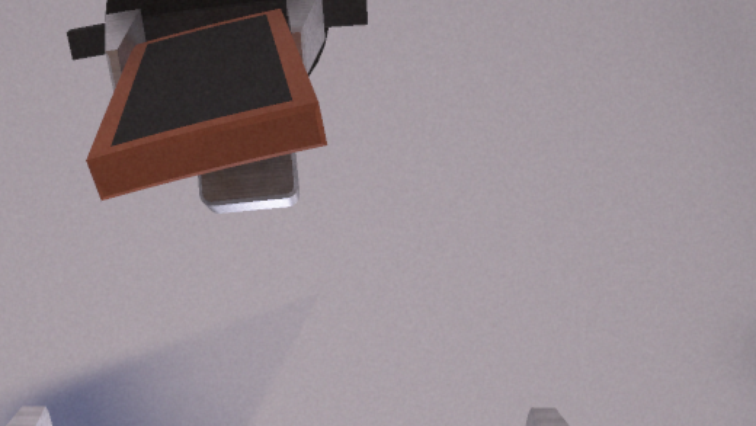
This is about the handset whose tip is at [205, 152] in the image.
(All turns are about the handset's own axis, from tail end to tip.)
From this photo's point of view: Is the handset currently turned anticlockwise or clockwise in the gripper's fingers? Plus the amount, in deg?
Anticlockwise, 6.7 degrees
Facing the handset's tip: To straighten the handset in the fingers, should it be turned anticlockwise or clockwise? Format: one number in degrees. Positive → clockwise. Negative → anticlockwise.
6.7
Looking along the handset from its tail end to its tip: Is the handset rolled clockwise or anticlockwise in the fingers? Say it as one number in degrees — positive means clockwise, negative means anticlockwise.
6.7
